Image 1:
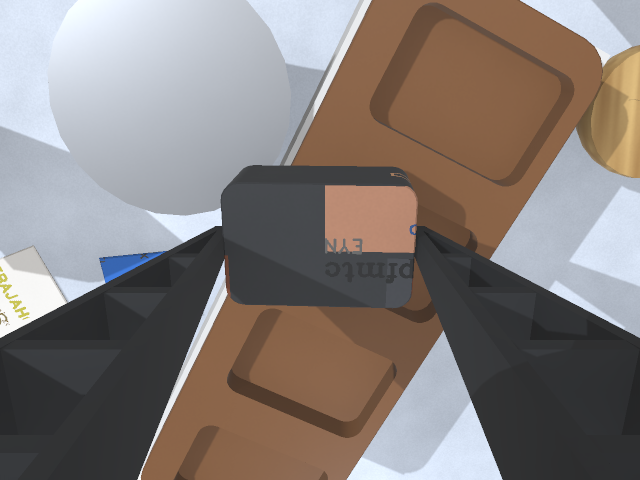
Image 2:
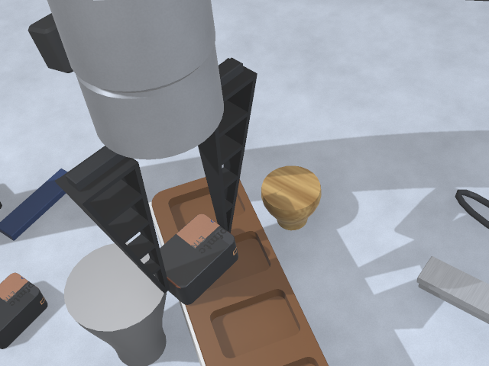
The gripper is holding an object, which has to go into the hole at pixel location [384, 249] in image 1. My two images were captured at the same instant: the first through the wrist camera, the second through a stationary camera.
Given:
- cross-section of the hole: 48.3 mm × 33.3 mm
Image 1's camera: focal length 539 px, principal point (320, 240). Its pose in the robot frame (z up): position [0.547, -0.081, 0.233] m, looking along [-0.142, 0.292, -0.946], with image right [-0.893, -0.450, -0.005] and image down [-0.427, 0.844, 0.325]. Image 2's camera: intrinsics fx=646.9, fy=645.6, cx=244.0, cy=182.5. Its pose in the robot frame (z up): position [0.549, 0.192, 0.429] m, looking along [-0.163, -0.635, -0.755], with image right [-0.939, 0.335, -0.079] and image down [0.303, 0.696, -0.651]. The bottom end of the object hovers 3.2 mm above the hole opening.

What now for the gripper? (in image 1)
Tilt the object's back end 3° right, pivoting on its leading end. Turn it 27° clockwise, as seen from its back end. Shift the object 16.2 mm right and 12.6 mm away from the camera. Then slide it straight in.
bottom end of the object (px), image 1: (322, 222)
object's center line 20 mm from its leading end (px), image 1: (318, 246)
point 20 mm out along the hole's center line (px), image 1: (392, 276)
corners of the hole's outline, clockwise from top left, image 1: (337, 163), (484, 237), (426, 328), (286, 262)
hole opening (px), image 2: (228, 260)
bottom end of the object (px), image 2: (197, 267)
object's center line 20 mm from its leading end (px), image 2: (192, 250)
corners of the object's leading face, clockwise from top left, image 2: (153, 278), (206, 229), (241, 256), (187, 308)
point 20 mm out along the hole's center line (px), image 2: (225, 241)
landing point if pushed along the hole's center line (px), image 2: (198, 270)
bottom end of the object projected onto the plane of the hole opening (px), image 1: (322, 219)
